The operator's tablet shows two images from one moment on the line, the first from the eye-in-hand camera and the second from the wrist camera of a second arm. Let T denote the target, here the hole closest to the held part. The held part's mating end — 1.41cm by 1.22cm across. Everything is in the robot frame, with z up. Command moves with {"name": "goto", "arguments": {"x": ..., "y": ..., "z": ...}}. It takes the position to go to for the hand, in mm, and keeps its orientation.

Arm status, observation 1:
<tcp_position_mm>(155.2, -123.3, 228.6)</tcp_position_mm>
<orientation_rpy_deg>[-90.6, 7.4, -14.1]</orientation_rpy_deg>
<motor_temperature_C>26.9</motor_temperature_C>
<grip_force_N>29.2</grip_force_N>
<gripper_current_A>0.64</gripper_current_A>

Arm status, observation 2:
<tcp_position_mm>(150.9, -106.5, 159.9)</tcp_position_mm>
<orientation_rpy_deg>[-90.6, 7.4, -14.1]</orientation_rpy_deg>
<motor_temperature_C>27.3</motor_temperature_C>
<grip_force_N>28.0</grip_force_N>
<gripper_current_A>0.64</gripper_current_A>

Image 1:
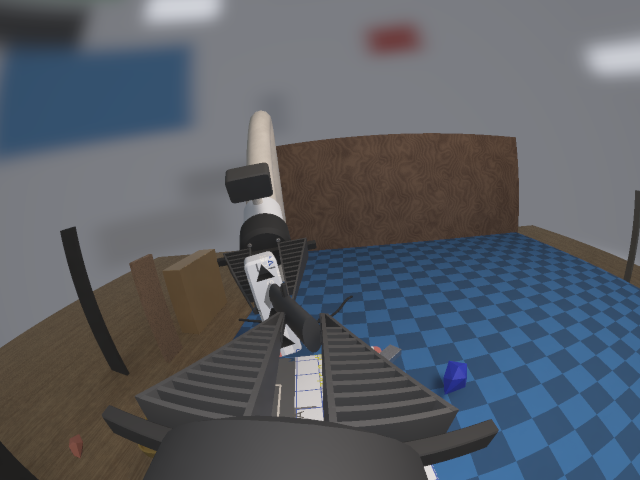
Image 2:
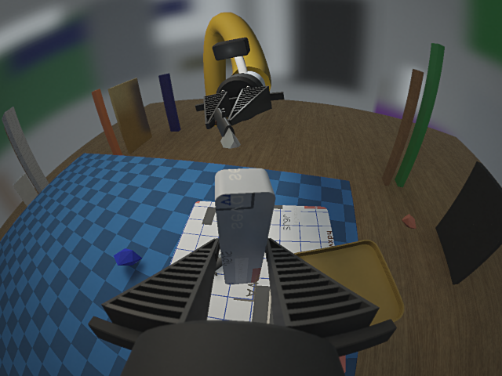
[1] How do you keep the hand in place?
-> {"name": "goto", "arguments": {"x": 150.9, "y": -106.5, "z": 159.9}}
